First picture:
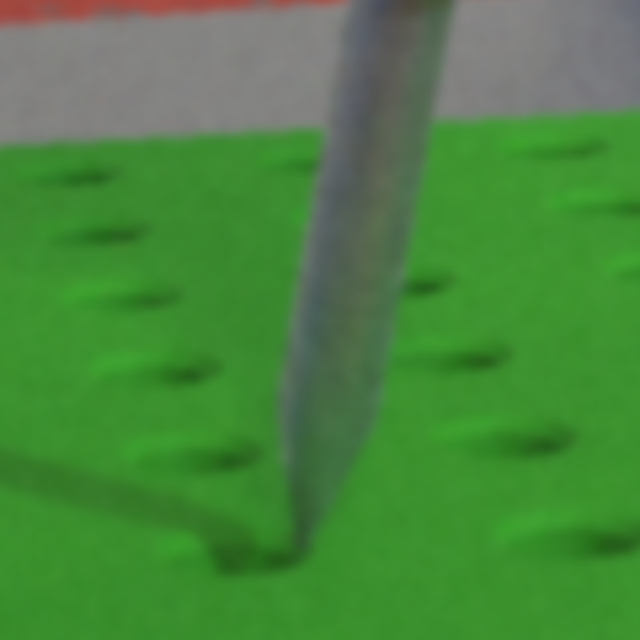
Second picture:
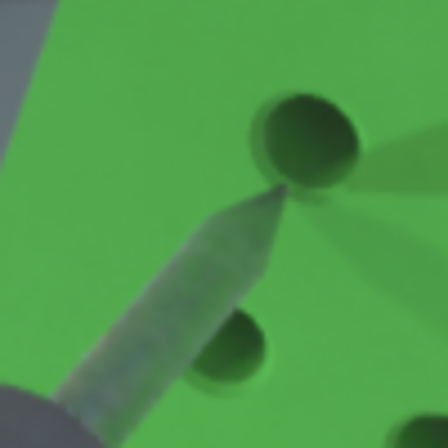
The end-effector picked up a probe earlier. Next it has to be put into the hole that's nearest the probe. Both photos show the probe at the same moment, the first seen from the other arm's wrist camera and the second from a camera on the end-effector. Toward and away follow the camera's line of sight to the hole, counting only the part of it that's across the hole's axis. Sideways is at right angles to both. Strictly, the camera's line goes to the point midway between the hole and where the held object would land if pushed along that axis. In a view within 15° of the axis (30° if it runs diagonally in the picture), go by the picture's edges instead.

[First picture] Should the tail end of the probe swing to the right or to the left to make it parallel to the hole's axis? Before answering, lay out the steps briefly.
Tip at [302, 545]
20 mm back along its center line: [368, 180]
If it were straight, that would be at [298, 160]
The difference has a component of 69.6 px to the right
At about 20.94 px/mm, that's 69.6 / 20.94 = 3.3 mm
Its tail end leans asin(3.3 / 20) = 9° that way, so its tip points to the left
=> Left
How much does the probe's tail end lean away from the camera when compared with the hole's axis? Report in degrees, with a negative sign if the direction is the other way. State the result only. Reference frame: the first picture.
-8
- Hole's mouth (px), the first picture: [233, 550]
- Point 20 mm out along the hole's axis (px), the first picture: [227, 166]
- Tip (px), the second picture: [283, 188]
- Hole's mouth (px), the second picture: [309, 147]
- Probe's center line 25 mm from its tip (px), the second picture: [103, 400]
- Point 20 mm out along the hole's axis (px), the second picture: [230, 303]
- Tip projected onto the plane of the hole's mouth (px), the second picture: [284, 187]
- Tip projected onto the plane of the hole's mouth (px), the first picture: [302, 549]
